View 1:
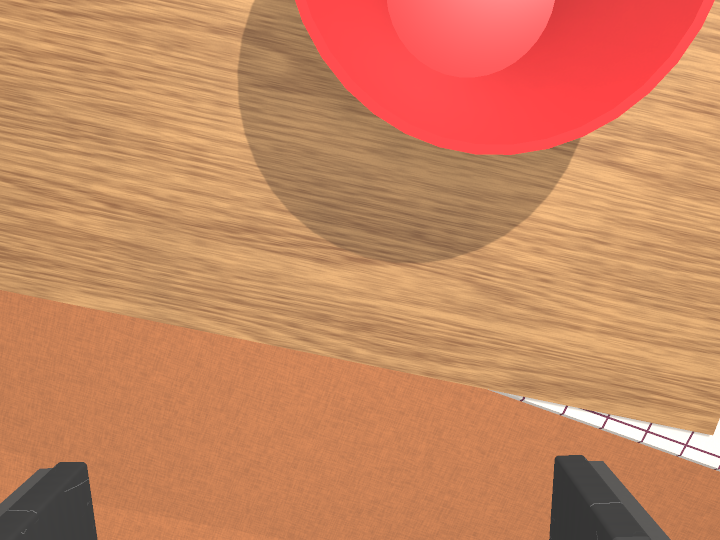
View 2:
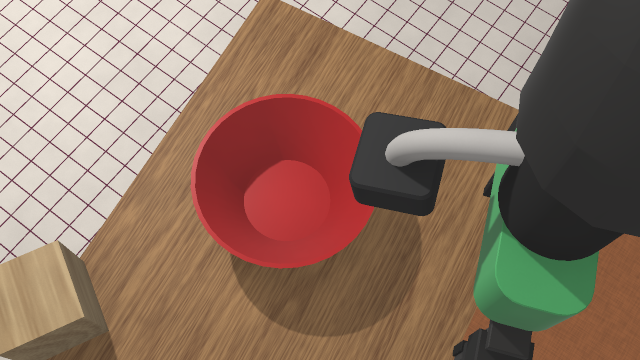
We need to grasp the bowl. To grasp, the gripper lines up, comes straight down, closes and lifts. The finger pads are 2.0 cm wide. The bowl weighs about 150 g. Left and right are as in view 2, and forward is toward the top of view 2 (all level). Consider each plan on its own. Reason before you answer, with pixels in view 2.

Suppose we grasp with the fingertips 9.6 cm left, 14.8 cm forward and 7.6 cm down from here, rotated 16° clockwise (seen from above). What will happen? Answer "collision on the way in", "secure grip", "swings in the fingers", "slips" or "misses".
Open fingertips: (296, 163) and (359, 70)
Their height above the table: 6.0 cm
Way in: clear.
Between the pads: nothing. They close 0.4 cm short of it.
Answer: misses

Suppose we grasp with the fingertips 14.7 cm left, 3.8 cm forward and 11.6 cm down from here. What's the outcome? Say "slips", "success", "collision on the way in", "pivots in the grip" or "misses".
Open fingertips: (246, 320) and (282, 204)
Their height above the table: 2.1 cm
Way in: clear.
The fingers overlap it by 3.6 cm from their tips.
Width at the pads: 2.5 cm
Once gripped, the pads press on it about 20° from head-on.
Weight: about 150 g
Center of mass: (286, 190), 6.2 cm horizontally from the middle of where it's gripped
That's more twist than the pads can resist.
Answer: pivots in the grip

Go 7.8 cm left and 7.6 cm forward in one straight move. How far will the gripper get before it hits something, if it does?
Path of the gripper's tip: (487, 272) to (358, 159)
Height above the table: 13.6 cm to 13.6 cm
Nothing is in the way.
Answer: All the way
